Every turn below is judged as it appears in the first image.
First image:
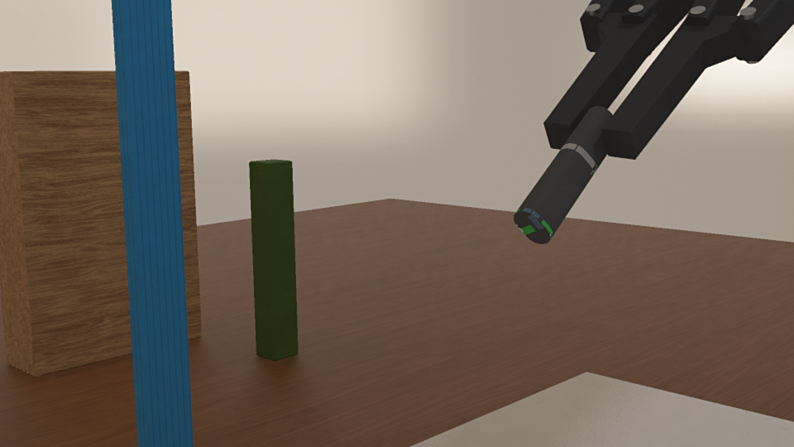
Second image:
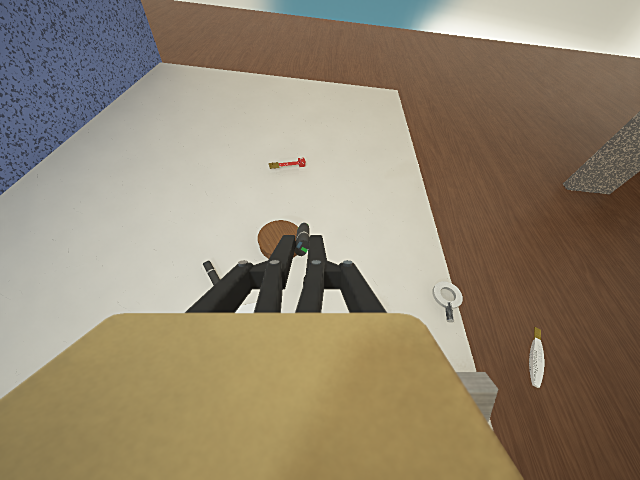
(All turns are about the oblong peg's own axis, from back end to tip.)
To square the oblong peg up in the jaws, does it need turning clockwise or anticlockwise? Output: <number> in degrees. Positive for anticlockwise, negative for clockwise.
-30
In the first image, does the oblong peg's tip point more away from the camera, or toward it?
toward
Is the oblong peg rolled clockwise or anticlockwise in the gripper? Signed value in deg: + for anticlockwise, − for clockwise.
30
